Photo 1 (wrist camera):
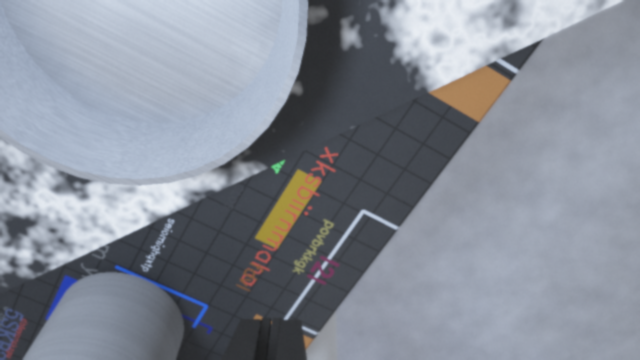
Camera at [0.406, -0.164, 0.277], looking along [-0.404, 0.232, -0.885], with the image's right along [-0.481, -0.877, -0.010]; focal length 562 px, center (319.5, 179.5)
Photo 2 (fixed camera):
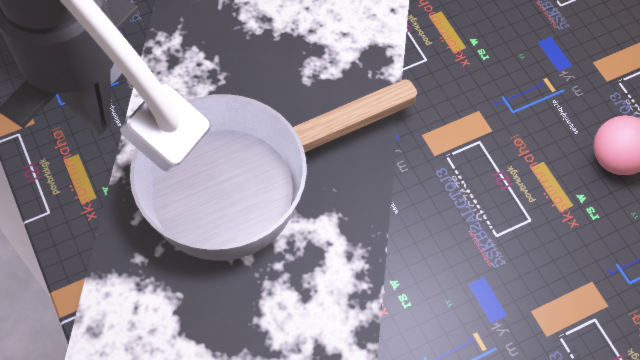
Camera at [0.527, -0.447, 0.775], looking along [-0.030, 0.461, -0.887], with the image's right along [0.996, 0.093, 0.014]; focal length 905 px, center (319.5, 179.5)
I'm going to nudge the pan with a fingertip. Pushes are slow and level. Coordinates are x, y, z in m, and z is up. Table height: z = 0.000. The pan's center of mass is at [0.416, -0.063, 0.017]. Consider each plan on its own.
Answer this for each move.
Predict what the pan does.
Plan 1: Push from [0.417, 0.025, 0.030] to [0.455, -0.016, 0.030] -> It slides, and turns clockwise by about 25° (seen from above).
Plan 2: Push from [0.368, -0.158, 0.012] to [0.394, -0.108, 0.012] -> It slides along with almost no turn.
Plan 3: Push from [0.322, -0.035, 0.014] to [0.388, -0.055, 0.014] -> It slides along with almost no turn.
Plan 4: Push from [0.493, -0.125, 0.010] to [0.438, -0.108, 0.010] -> It slides, and turns clockwise by about 10° (seen from above).
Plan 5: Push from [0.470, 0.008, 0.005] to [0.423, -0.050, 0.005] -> It slides along with almost no turn.
